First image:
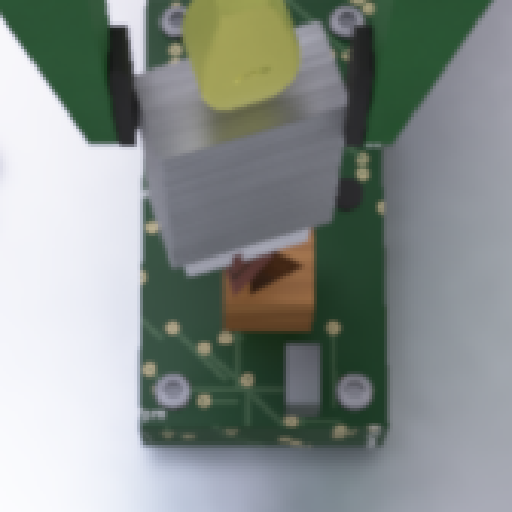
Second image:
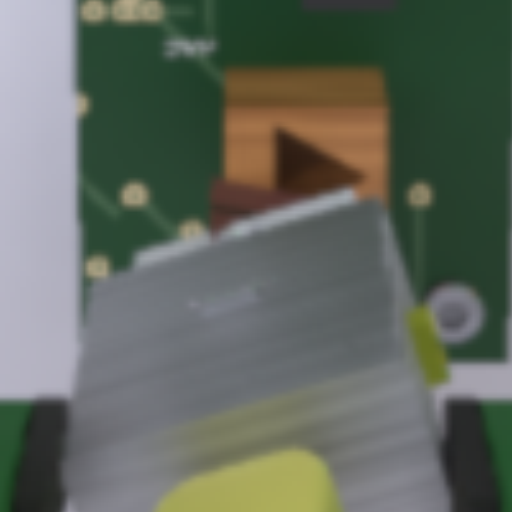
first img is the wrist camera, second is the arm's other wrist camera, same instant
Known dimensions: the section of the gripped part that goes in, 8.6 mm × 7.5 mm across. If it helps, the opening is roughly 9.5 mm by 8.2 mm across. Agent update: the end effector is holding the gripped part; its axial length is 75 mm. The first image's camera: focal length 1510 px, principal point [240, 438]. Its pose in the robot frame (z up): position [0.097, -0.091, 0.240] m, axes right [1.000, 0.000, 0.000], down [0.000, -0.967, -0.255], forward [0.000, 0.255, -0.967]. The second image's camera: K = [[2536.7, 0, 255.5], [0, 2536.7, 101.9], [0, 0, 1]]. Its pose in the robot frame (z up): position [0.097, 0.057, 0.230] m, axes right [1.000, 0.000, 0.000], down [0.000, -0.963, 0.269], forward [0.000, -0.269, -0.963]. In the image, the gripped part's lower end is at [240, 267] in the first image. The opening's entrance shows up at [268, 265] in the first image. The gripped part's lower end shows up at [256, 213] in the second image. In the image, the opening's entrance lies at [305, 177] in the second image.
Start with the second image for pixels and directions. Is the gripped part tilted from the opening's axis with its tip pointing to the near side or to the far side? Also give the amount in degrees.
0°
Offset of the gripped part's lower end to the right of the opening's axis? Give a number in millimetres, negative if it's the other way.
-4
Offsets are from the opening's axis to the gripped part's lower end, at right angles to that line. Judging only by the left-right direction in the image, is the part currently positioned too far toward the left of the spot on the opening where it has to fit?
Yes
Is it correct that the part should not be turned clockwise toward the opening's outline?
No
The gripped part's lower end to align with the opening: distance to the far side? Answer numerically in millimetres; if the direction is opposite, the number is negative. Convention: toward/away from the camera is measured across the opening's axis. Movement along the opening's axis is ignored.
-2
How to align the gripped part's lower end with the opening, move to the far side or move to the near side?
Near side
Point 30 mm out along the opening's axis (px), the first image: [272, 183]
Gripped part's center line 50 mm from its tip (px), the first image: [240, 111]
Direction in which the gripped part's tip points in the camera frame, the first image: [0.00, 0.25, 0.97]
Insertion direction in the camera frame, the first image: [0.00, 0.25, 0.97]
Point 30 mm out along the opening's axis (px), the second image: [313, 298]
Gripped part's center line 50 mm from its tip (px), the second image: [256, 455]
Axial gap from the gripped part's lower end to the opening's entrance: 4 mm
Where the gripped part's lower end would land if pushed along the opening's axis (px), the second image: [256, 198]
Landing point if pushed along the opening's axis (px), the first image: [240, 277]
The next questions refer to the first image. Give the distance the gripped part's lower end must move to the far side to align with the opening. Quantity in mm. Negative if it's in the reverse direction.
2
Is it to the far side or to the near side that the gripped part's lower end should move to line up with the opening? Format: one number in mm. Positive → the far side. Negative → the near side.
2
